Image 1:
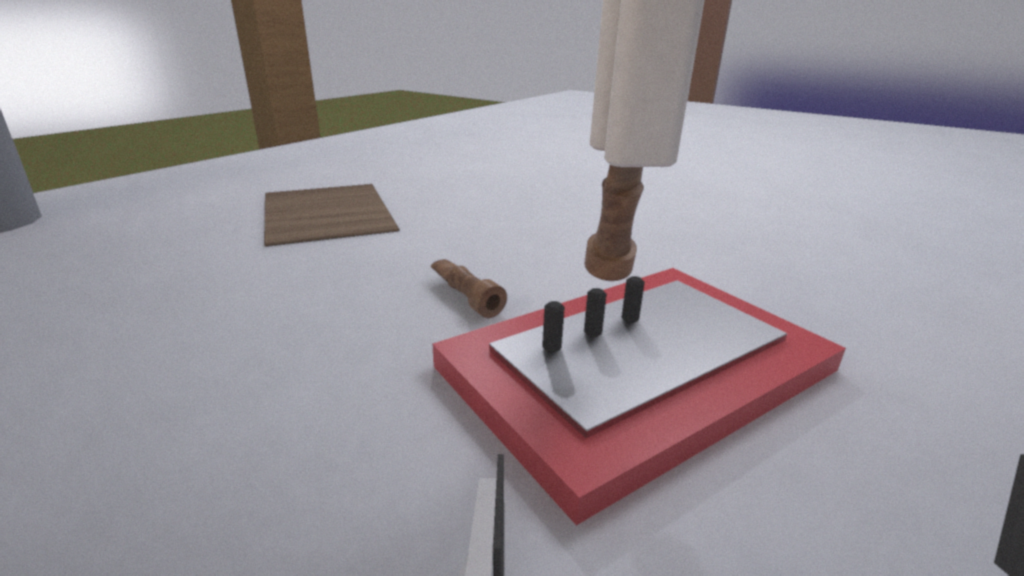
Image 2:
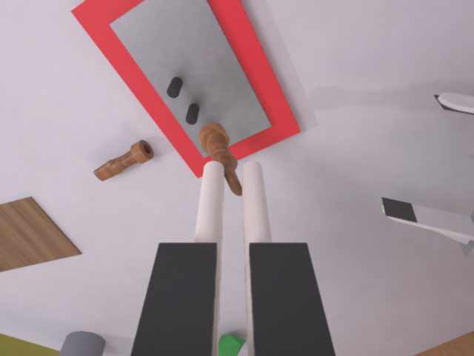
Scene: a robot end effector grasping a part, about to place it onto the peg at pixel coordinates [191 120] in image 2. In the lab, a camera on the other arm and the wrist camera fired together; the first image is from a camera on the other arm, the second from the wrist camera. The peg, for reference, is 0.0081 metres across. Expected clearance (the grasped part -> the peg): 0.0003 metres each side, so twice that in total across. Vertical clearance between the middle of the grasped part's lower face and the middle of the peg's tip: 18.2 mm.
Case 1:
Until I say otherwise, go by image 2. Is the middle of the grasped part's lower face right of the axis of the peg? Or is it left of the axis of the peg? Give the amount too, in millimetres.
15.2 mm right
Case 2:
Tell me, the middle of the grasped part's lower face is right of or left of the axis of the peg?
right
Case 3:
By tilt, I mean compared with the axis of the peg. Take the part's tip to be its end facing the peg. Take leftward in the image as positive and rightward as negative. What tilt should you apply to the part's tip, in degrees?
-16°
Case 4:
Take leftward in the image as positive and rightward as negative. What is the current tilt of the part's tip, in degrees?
16°
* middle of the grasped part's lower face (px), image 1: x=608, y=265
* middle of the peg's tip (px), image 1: x=597, y=290
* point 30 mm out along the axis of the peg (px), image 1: x=604, y=221
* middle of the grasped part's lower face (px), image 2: x=212, y=135
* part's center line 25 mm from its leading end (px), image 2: x=221, y=156
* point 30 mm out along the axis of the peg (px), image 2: x=185, y=142
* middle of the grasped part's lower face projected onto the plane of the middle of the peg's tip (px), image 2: x=213, y=122
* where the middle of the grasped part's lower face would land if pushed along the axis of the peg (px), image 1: x=603, y=309
